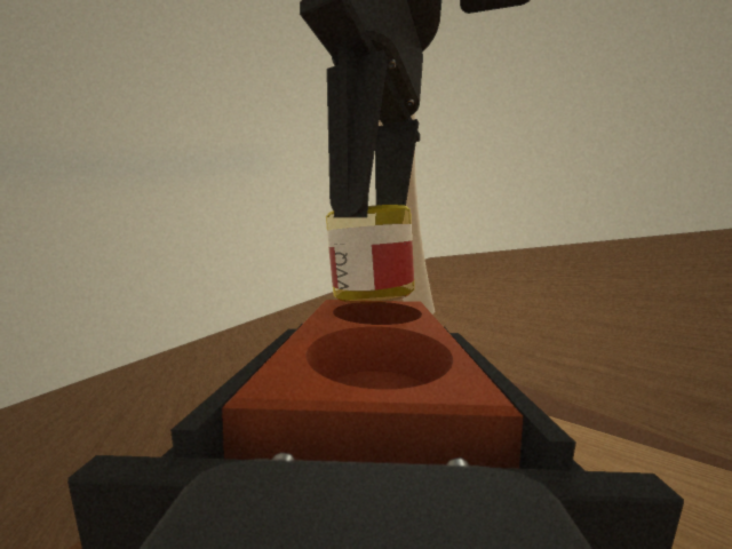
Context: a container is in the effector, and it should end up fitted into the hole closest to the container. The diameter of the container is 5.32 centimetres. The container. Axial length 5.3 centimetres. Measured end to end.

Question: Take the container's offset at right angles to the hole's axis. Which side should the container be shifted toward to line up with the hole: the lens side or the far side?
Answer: the lens side

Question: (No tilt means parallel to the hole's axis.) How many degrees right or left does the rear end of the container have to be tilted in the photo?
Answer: 5° right.

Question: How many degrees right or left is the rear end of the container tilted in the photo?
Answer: 5° left.

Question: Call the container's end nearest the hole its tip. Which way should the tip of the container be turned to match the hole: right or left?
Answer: Left

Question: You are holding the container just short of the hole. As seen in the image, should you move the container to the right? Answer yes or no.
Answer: Yes

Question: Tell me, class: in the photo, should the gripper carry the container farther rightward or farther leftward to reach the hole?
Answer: It should carry it farther rightward.

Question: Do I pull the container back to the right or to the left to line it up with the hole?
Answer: right

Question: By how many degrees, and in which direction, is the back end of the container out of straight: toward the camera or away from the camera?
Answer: 3°, toward the camera

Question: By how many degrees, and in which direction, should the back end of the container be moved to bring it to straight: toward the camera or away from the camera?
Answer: 3°, away from the camera
